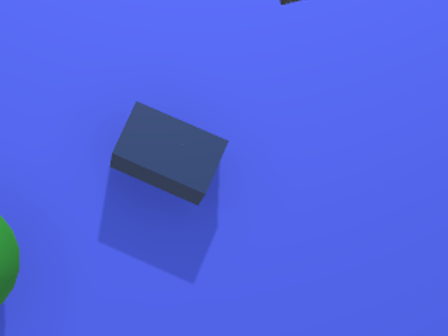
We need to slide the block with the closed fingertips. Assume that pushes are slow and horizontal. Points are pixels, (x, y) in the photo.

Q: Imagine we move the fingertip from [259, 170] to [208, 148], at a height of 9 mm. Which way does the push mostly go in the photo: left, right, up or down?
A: left

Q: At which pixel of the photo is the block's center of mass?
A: [167, 154]

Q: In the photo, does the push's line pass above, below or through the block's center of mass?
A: Above it

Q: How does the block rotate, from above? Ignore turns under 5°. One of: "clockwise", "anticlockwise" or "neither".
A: anticlockwise
